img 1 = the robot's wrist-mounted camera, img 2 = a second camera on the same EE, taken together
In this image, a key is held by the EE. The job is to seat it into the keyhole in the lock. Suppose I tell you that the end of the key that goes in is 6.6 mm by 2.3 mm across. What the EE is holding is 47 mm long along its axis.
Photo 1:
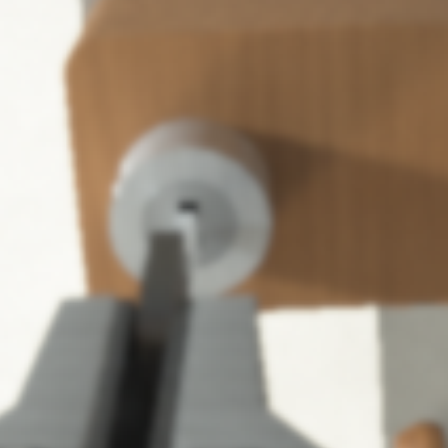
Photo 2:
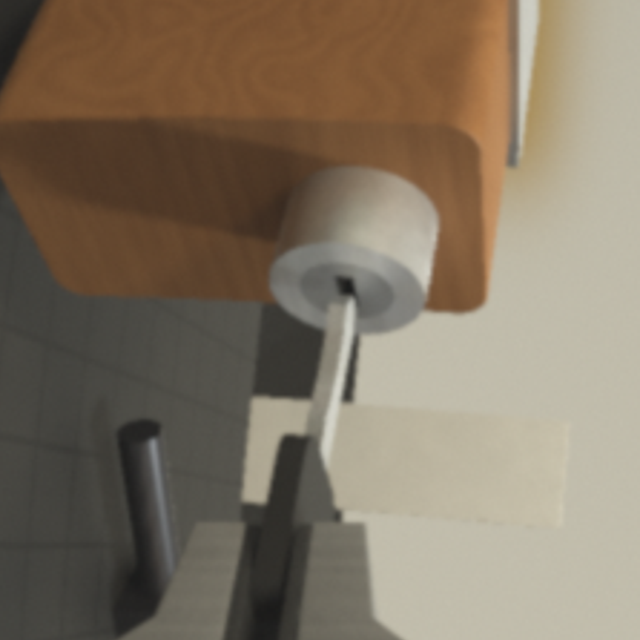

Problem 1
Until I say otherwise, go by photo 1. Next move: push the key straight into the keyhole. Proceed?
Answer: Yes. It's lined up and straight, so push it straight in.
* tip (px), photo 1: [188, 229]
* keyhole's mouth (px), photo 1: [189, 224]
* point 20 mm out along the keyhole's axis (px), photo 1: [180, 288]
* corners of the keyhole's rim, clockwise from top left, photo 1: [177, 200], [197, 199], [201, 248], [181, 249]
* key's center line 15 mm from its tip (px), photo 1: [181, 276]
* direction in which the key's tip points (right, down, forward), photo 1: [-0.10, -0.47, 0.88]
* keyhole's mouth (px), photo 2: [346, 291]
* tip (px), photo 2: [344, 299]
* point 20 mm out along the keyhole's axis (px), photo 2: [320, 423]
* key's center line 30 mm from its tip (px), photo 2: [304, 507]
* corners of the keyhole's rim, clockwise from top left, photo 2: [333, 275], [353, 276], [359, 306], [340, 305]
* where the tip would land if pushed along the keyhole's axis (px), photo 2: [346, 290]
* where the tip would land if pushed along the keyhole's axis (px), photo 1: [189, 225]
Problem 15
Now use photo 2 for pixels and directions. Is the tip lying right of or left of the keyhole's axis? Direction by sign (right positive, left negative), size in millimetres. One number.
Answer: 0
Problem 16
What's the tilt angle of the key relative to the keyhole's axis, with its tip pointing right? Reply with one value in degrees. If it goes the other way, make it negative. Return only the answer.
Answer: 0
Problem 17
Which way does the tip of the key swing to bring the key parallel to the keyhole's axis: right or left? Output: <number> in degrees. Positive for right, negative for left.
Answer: 0
